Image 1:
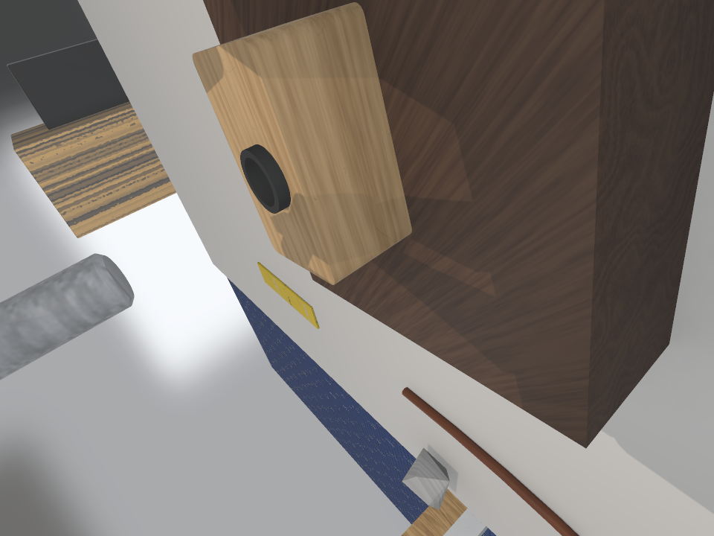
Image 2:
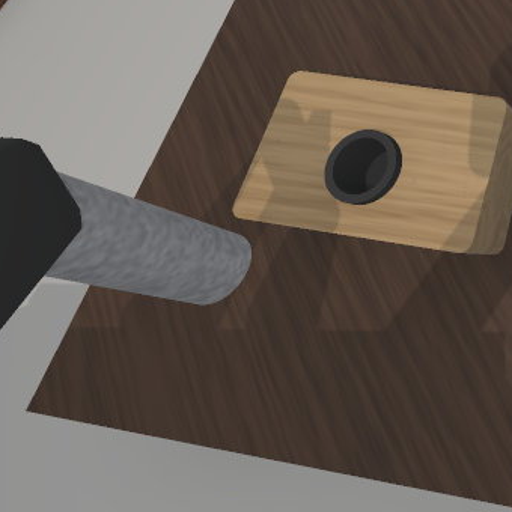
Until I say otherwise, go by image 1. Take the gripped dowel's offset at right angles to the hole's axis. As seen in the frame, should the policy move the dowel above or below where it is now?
Above
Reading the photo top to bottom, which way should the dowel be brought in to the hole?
Toward the top
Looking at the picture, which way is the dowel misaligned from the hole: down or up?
Down
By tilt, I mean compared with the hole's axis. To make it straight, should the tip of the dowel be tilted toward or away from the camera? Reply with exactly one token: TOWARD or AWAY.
AWAY
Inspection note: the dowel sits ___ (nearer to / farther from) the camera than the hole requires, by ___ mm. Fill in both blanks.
Nearer to, 21.4 mm
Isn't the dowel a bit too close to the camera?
Yes
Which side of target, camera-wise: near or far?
Near.
